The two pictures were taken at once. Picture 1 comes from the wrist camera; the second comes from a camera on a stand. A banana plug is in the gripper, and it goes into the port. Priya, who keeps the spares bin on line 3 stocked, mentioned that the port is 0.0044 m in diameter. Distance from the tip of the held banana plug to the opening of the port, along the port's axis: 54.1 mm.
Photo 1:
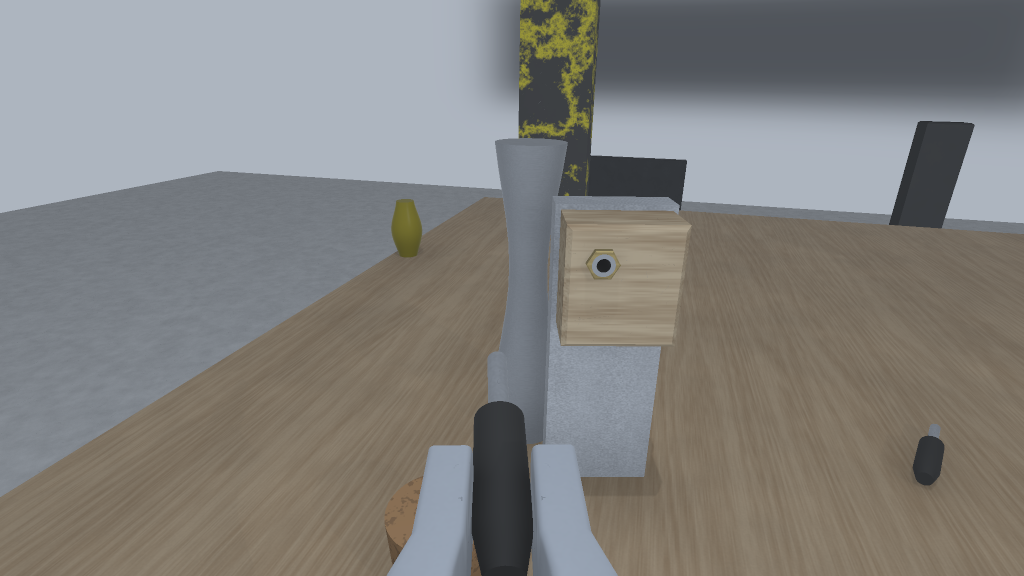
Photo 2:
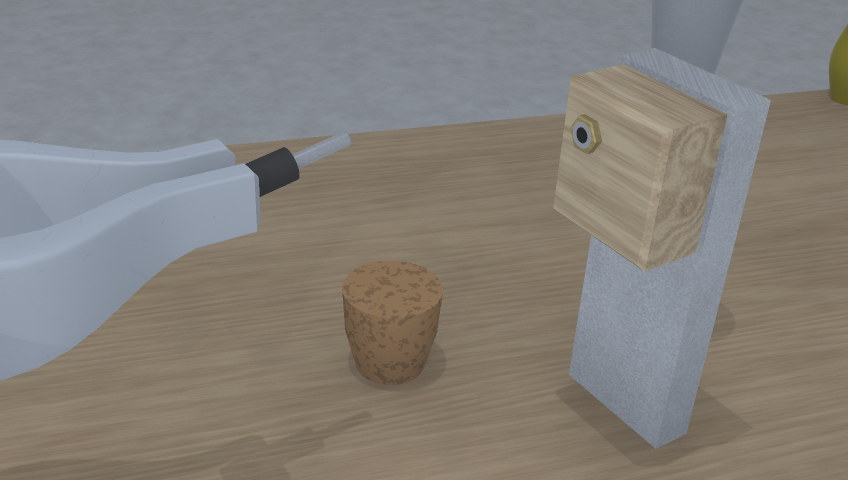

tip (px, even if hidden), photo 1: (497, 357)
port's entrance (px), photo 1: (603, 265)
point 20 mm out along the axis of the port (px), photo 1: (616, 289)
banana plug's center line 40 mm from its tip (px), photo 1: (502, 530)
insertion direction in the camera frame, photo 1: [-0.01, -0.37, 0.93]
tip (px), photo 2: (348, 137)
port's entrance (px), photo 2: (581, 135)
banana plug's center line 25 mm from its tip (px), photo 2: (266, 174)
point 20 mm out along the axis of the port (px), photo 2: (523, 150)
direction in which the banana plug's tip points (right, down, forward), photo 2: [0.81, -0.42, 0.41]
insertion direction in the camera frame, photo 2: [0.84, -0.26, 0.48]
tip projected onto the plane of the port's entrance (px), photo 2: (509, 100)
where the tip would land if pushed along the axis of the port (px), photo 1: (500, 271)
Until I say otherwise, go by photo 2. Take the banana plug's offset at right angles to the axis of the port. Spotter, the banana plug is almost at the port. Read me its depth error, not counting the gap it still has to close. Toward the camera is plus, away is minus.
-28.3 mm
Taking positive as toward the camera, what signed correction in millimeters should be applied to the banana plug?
+28.3 mm
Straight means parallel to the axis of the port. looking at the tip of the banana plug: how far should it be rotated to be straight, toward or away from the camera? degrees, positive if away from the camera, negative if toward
+3°
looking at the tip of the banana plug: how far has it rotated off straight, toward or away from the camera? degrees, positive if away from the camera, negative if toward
-3°
